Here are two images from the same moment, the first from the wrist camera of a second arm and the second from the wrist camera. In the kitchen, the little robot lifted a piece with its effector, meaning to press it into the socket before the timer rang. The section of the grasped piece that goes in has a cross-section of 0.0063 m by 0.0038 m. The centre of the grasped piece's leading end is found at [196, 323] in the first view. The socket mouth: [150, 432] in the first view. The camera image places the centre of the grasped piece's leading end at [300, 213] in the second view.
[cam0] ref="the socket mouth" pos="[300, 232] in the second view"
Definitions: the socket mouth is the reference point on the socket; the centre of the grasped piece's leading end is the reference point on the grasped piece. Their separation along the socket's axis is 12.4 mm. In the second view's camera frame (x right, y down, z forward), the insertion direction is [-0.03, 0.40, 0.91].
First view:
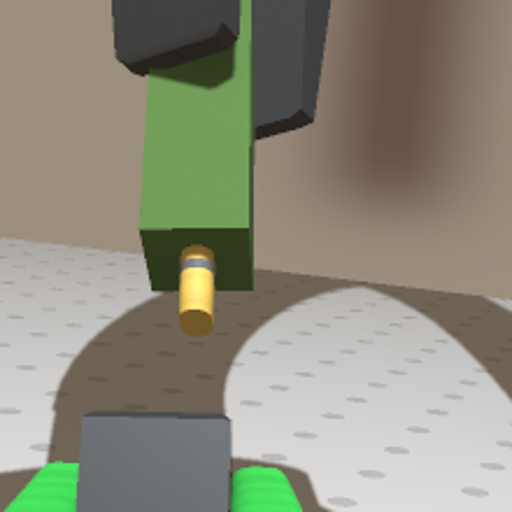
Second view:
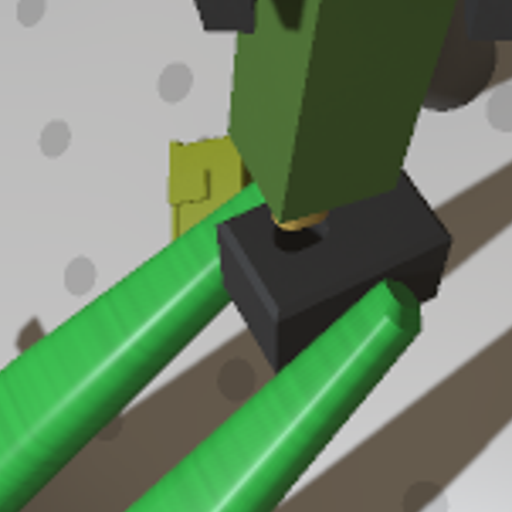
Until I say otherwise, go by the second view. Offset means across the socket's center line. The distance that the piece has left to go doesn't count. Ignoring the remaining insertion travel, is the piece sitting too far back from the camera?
No.

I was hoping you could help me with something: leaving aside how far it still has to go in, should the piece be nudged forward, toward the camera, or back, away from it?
back

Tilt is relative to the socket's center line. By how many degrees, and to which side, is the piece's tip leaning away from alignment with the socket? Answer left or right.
7 degrees, left

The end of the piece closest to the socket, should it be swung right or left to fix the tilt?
It should be swung right.

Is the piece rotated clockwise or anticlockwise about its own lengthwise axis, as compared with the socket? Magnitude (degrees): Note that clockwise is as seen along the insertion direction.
3° clockwise

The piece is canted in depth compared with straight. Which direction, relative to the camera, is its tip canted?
Toward the camera

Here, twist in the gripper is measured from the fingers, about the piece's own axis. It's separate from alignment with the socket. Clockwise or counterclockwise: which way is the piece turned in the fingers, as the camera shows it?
counterclockwise

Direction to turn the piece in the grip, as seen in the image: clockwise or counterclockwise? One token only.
clockwise

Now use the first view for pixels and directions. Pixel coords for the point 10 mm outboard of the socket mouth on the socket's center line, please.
[154, 350]

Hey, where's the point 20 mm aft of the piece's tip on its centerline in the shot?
[201, 182]

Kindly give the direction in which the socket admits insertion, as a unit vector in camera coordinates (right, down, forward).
[-0.01, 0.94, -0.34]

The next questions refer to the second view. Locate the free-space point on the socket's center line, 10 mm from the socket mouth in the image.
[301, 184]

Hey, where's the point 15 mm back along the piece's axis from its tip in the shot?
[320, 116]

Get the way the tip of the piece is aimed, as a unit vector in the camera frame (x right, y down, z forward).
[-0.14, 0.47, 0.87]

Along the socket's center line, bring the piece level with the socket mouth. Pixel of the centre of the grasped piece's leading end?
[298, 271]

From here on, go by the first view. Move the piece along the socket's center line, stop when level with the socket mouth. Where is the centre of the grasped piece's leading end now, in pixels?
[191, 425]

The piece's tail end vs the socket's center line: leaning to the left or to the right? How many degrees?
0°
